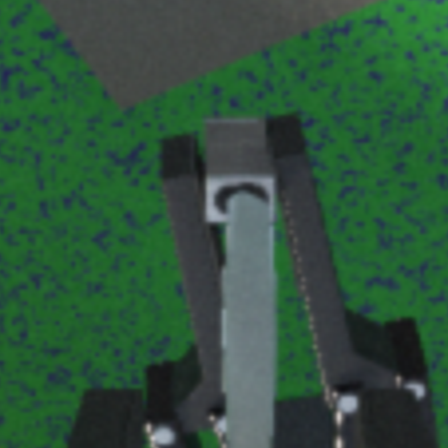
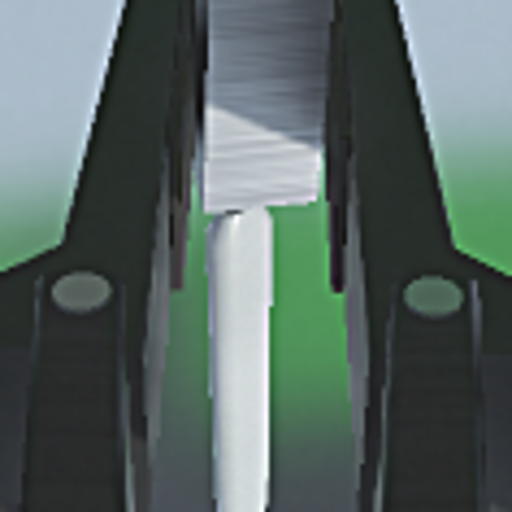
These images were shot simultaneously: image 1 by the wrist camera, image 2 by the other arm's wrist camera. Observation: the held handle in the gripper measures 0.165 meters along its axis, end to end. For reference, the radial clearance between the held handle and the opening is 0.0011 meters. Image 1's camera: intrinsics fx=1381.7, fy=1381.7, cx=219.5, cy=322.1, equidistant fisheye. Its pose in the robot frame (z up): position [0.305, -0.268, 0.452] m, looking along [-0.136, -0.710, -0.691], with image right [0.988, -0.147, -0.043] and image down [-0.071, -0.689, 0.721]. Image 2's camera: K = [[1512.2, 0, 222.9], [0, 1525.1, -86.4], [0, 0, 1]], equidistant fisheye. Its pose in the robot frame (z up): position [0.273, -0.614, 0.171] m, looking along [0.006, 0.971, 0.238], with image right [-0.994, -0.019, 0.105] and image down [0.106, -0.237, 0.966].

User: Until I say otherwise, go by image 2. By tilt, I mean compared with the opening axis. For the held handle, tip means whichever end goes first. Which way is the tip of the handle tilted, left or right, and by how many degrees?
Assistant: Left, 2 degrees

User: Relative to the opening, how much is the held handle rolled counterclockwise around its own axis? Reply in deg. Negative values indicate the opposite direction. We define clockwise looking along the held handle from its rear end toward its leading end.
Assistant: -25

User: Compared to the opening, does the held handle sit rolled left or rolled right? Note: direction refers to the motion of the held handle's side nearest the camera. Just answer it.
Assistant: Right

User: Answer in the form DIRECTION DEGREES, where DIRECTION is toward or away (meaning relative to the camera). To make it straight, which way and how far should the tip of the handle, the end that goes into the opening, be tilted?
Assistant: away 3

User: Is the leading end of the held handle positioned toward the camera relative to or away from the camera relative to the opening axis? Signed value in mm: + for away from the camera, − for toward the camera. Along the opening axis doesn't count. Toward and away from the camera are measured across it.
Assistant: +1.0
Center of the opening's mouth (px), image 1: (241, 200)
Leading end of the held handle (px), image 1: (250, 202)
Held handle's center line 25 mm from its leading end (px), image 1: (250, 247)
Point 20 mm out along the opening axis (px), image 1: (246, 238)
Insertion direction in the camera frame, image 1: [-0.03, -0.44, 0.90]
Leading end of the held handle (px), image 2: (238, 204)
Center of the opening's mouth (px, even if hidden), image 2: (253, 182)
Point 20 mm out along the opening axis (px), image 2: (247, 294)
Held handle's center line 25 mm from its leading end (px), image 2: (239, 331)
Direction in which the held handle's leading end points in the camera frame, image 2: [-0.02, -0.81, -0.58]
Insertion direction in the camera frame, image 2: [0.03, -0.84, -0.55]
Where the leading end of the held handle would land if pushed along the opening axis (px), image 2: (239, 175)
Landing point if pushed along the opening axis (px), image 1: (248, 193)

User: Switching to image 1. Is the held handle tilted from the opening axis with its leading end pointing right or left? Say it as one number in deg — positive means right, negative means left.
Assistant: +2

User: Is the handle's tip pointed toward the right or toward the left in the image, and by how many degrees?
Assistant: Toward the right, 2°
